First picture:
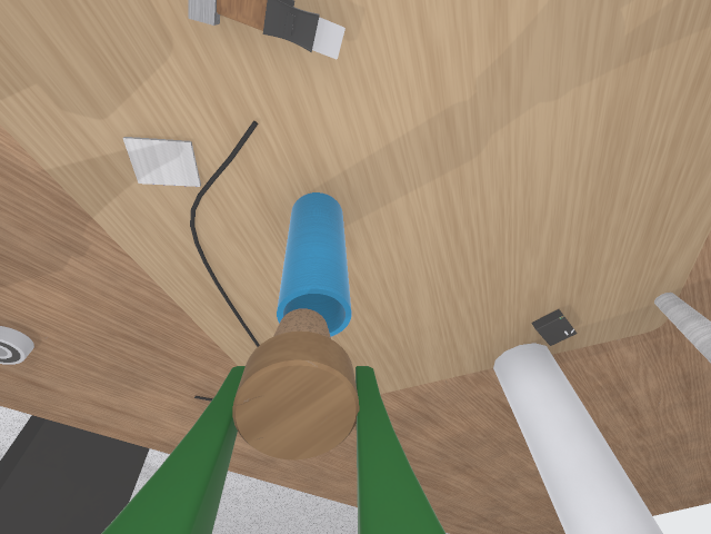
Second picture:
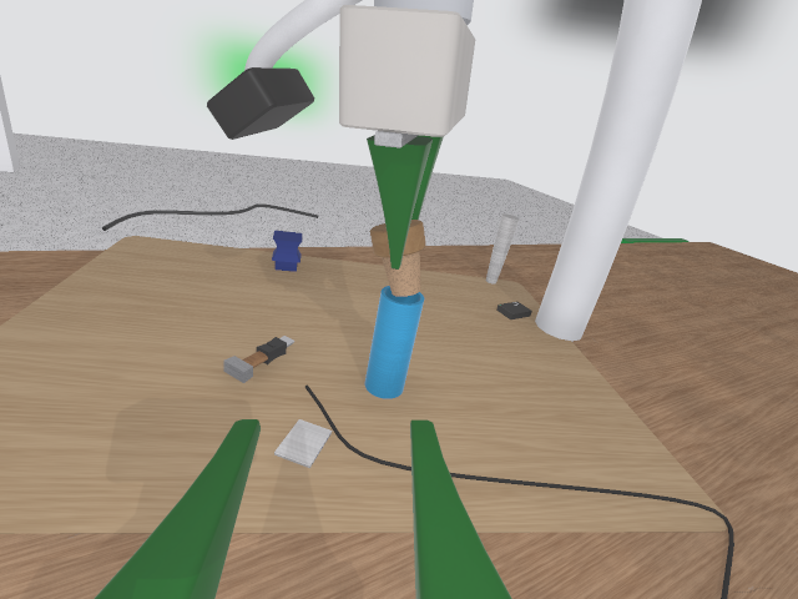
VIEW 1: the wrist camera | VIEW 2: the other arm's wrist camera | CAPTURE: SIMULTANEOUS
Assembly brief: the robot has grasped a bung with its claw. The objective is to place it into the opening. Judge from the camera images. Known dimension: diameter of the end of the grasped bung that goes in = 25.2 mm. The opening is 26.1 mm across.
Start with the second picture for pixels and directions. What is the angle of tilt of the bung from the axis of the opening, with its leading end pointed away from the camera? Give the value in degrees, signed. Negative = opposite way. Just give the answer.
-4
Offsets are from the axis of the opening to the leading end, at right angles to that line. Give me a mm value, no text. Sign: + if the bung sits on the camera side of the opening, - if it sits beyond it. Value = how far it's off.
4.9
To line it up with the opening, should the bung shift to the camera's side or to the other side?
the other side
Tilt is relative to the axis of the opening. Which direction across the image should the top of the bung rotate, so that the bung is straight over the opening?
Right
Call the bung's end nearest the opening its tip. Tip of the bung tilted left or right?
Right
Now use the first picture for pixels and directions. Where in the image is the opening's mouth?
x=314, y=315
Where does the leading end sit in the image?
x=303, y=330
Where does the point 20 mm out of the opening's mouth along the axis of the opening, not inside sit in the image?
x=313, y=356
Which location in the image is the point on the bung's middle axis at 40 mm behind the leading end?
x=298, y=399
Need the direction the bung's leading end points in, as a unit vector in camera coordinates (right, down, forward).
[-0.11, -0.35, 0.93]
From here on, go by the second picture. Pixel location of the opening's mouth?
x=402, y=294
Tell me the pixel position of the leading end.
x=406, y=291
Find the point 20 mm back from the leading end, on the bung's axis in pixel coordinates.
x=402, y=263
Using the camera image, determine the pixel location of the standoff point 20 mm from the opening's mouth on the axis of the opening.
x=408, y=269
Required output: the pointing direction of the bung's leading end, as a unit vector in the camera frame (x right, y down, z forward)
[0.15, 0.93, 0.34]
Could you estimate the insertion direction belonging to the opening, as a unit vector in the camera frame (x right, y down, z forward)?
[-0.18, 0.88, 0.44]
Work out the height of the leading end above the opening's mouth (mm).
5.6 mm
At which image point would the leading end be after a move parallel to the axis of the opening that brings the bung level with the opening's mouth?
x=405, y=298
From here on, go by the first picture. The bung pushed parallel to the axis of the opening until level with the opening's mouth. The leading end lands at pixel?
x=303, y=320
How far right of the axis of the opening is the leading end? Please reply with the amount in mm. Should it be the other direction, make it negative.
-4.4
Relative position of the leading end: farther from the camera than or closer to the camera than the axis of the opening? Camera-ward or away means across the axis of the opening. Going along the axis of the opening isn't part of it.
Farther
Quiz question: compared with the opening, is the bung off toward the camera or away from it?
Away from it
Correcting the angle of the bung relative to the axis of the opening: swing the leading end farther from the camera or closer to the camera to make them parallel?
Closer
